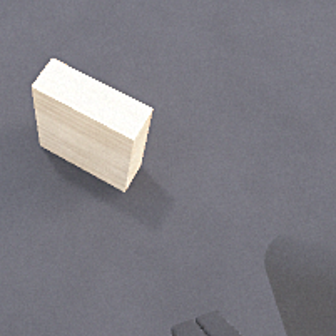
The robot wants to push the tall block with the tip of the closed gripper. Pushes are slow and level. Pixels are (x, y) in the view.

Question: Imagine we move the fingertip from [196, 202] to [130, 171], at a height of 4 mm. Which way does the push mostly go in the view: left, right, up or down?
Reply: left

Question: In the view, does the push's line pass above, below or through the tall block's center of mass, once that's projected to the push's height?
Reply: Through it

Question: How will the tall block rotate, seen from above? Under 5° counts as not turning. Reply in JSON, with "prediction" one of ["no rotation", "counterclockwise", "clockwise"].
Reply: {"prediction": "no rotation"}
